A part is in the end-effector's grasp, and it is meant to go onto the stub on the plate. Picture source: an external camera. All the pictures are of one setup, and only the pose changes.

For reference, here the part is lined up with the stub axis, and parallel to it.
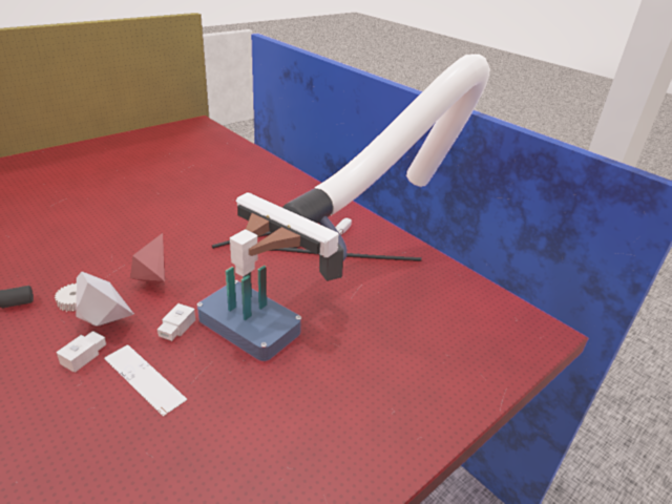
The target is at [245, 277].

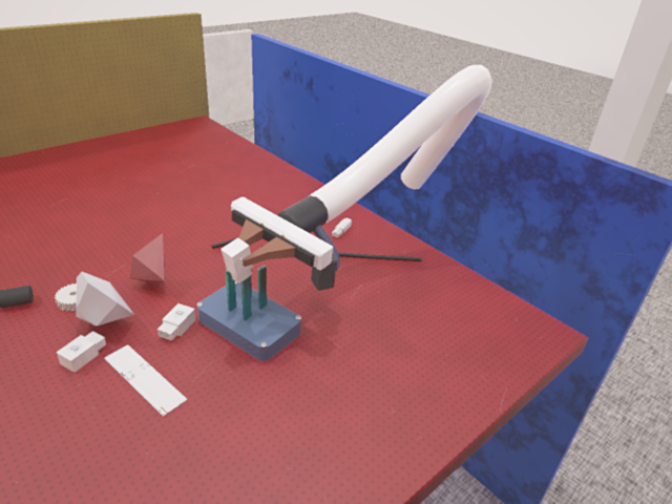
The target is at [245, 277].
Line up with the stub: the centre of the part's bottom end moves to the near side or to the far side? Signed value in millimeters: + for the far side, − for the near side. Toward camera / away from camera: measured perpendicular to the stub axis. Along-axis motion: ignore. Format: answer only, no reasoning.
2.8
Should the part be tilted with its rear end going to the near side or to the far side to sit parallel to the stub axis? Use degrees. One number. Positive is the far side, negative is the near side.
8.8

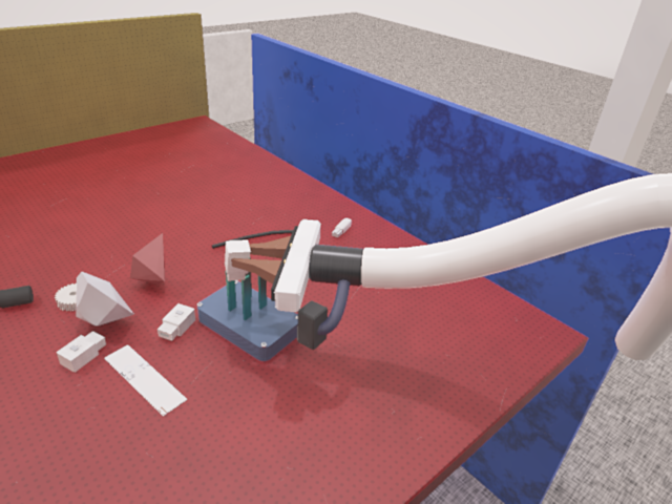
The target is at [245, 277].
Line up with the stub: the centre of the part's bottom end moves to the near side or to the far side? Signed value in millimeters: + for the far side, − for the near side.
2.4
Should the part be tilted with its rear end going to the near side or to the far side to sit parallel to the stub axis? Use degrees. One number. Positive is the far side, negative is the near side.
7.0

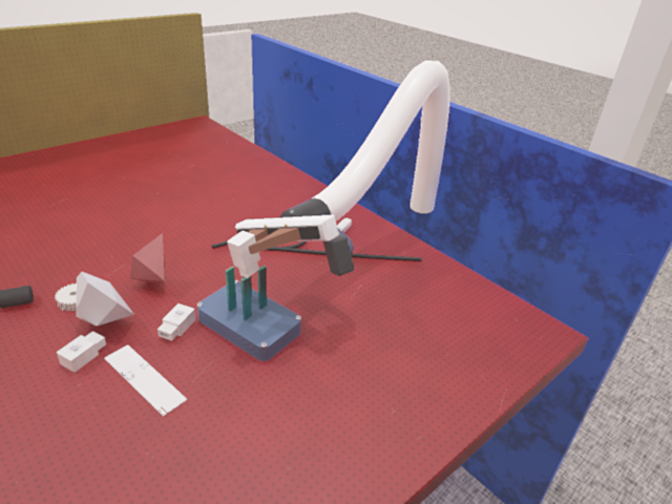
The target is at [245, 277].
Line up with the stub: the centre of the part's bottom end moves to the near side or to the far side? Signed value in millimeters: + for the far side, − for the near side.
6.0

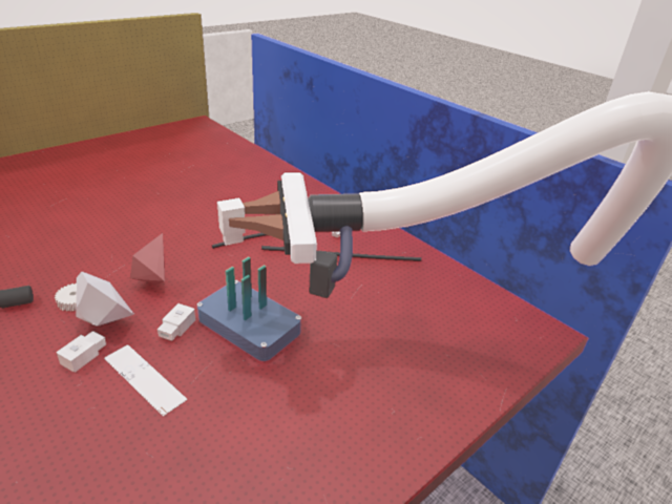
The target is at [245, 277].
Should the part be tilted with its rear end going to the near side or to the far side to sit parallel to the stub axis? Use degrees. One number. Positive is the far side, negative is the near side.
2.0
